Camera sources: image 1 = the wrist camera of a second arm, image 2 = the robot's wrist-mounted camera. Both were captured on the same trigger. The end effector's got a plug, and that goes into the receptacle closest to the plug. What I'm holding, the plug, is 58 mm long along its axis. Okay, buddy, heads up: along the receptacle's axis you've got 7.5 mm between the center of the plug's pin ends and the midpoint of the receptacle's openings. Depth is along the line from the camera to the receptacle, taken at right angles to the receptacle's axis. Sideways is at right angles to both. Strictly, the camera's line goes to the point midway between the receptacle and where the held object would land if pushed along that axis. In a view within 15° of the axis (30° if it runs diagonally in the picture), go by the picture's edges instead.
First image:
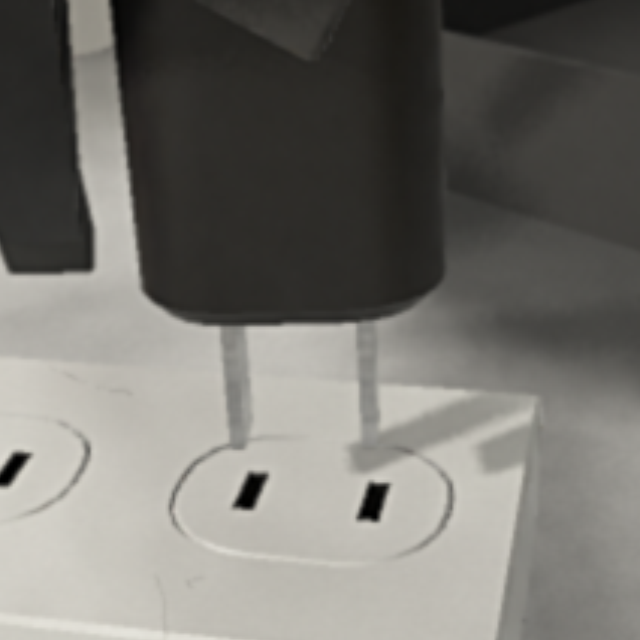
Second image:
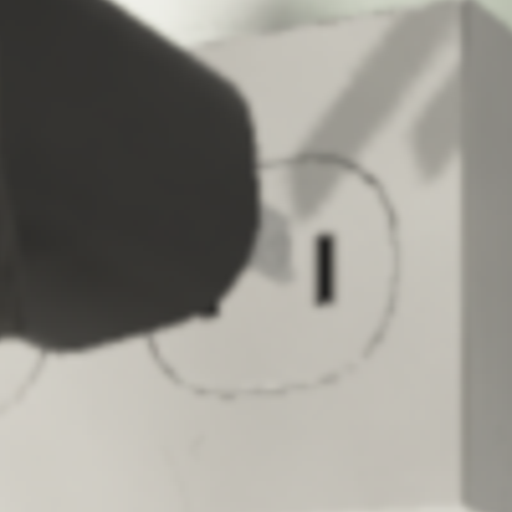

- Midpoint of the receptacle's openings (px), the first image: x=311, y=495
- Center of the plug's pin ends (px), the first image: x=306, y=436
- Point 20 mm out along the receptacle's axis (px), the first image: x=304, y=318
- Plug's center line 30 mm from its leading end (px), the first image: x=286, y=136
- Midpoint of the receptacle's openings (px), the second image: x=267, y=276
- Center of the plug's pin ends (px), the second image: x=228, y=269
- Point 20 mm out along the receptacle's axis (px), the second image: x=162, y=227
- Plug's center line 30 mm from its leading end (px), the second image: x=42, y=164
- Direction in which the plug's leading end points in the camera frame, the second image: [0.50, 0.16, 0.85]
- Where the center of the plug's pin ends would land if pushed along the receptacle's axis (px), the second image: x=266, y=286
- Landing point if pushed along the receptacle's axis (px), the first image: x=309, y=501
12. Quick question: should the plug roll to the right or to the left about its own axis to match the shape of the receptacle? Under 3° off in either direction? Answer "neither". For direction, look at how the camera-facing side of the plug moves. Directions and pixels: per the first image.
Left
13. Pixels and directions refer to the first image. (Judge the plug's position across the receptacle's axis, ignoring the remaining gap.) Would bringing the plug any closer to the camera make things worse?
Yes
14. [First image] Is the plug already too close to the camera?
Yes
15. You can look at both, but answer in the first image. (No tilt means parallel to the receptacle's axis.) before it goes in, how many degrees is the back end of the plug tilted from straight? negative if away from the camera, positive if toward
-5°
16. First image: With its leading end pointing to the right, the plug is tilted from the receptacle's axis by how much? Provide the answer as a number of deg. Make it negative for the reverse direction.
1
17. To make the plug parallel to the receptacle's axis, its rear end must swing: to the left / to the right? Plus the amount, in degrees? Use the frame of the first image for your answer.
Right, 1°
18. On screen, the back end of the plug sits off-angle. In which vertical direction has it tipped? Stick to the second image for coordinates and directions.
Up
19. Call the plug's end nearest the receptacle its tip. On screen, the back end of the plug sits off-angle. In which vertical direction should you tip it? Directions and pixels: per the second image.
Down
